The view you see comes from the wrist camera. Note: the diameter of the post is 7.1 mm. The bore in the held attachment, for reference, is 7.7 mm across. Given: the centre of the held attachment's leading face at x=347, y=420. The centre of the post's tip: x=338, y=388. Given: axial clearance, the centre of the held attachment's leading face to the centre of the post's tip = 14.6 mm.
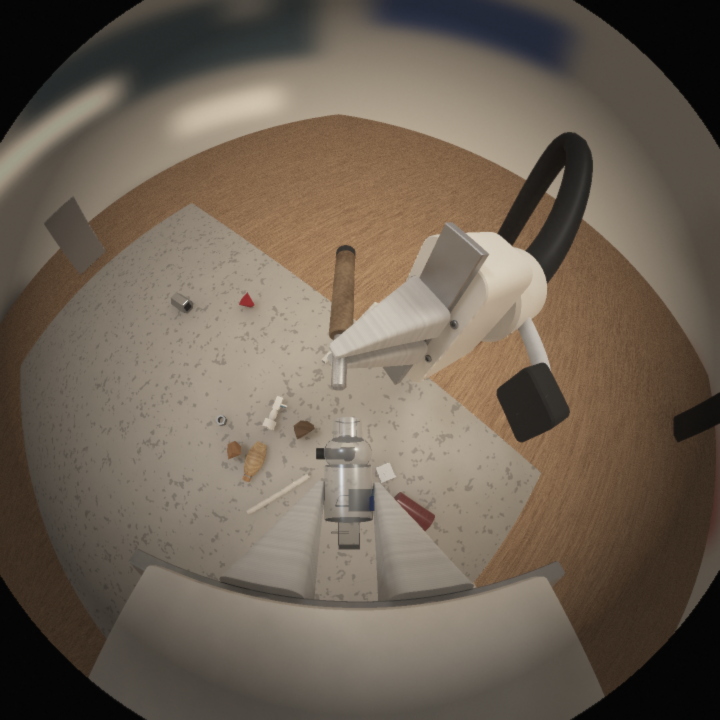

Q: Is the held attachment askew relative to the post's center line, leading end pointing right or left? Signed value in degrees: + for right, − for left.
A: -1

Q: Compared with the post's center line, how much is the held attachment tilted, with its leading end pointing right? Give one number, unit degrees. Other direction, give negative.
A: -1

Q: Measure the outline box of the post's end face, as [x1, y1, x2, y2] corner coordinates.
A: [332, 386, 344, 390]

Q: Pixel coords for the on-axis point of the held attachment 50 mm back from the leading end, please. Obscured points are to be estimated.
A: x=348, y=536

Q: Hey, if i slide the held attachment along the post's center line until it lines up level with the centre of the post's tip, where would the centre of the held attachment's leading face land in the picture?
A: x=348, y=389
